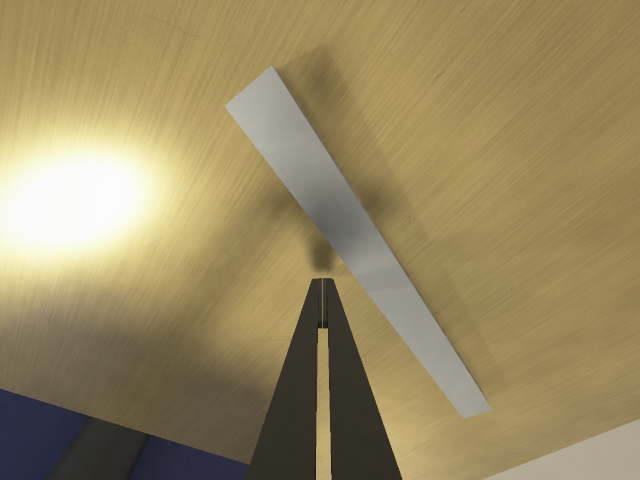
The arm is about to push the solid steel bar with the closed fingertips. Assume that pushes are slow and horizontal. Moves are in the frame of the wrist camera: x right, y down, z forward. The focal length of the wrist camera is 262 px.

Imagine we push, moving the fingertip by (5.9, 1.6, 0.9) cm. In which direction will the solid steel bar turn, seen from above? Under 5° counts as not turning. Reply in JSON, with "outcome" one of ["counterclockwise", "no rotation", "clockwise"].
{"outcome": "no rotation"}

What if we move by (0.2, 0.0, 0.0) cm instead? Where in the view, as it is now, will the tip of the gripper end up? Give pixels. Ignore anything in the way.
(326, 281)

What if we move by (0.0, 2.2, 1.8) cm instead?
(322, 314)
